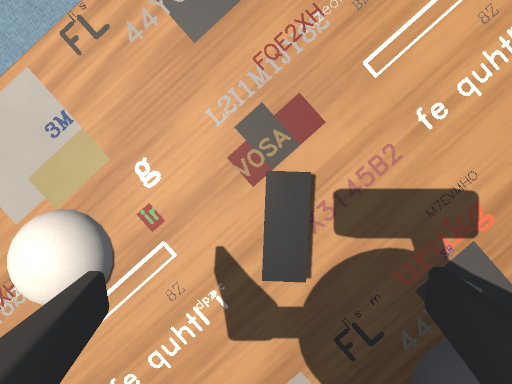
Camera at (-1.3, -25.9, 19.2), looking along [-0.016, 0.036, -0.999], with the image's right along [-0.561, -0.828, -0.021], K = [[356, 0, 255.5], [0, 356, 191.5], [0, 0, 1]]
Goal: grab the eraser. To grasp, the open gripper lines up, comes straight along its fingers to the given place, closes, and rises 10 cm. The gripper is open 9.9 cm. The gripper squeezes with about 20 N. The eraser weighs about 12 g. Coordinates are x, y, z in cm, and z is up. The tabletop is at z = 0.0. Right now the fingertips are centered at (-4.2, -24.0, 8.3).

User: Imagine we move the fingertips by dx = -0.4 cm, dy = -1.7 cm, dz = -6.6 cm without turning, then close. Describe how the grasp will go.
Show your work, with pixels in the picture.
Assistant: Open fingertips: (198, 236) and (399, 233)
Their height above the table: 1.7 cm
Way in: clear.
Between the pads: nothing. They close 0.2 cm short of it.
Answer: The fingers miss it, and close on air.

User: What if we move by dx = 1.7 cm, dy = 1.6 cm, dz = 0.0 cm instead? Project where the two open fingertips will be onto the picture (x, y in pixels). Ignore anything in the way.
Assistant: (34, 274) and (351, 271)

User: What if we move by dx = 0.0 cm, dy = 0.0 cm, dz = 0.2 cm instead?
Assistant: (103, 293) and (430, 289)
